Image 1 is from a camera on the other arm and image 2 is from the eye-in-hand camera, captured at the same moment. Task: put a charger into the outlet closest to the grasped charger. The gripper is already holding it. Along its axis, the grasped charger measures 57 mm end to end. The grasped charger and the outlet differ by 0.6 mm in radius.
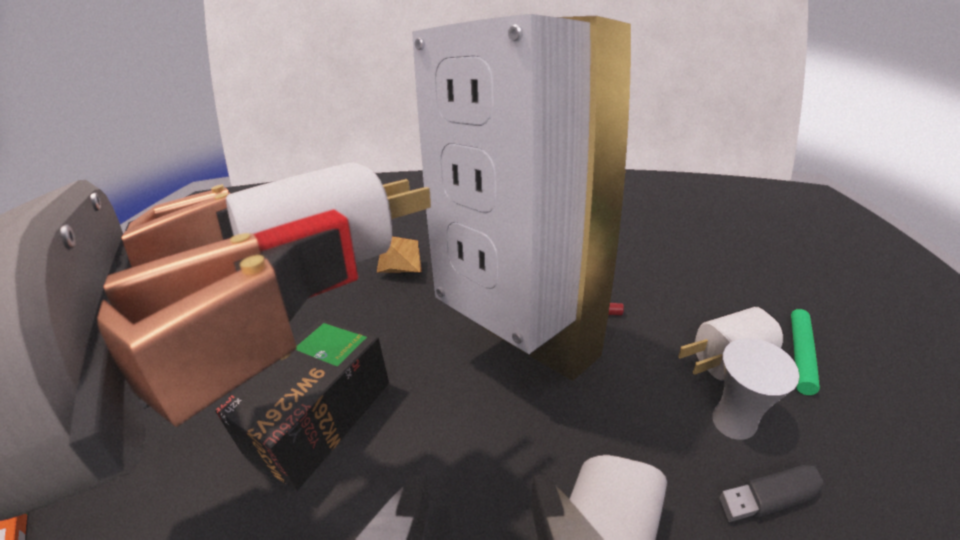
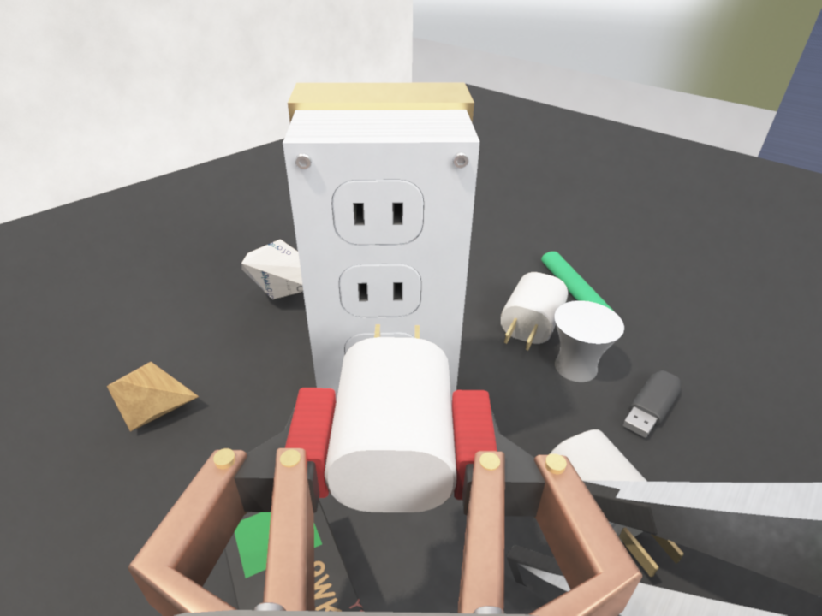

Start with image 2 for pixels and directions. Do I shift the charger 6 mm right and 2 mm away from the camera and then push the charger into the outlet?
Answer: Not yet. That move goes the wrong way. Tilt the charger's back end 3 deg right, pivoting on its tip. Move the charger 6 mm left and 2 mm away from the camera. Then guide it straight in.

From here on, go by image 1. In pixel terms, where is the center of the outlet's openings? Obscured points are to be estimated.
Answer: [466, 177]

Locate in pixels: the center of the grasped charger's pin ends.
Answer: [419, 192]

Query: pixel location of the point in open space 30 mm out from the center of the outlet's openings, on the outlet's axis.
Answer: [396, 199]

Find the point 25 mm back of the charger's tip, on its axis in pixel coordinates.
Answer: [346, 212]

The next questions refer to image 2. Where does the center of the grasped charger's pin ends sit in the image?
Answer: [397, 331]

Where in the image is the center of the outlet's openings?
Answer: [380, 291]

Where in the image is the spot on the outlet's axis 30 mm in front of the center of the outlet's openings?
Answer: [380, 347]

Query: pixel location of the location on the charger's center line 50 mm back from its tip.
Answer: [391, 458]

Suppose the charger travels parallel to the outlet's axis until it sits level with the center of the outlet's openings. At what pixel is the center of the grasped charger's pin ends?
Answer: [395, 287]

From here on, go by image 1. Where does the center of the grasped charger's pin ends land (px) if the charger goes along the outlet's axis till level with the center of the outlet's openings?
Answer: [476, 175]
